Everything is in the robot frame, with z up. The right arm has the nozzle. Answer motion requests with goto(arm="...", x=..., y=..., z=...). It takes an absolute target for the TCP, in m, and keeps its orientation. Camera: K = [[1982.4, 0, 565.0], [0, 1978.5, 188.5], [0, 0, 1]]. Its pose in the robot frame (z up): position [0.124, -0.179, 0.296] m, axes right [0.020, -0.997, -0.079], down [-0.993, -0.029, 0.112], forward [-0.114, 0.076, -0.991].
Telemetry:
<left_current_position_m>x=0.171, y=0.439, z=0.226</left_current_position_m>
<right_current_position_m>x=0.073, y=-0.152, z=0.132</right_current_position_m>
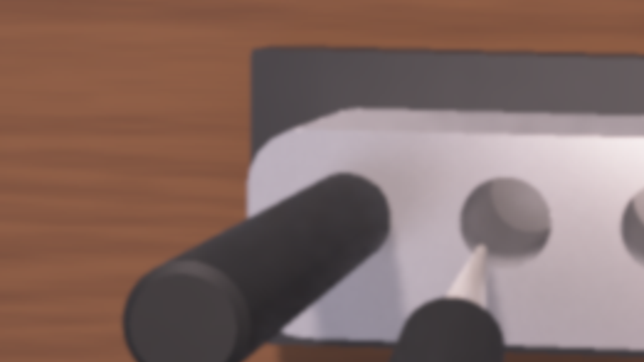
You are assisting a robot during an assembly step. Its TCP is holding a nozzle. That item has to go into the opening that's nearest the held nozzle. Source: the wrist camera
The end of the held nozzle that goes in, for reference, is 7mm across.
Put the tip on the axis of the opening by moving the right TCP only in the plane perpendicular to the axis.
goto(arm="right", x=0.077, y=-0.155, z=0.132)
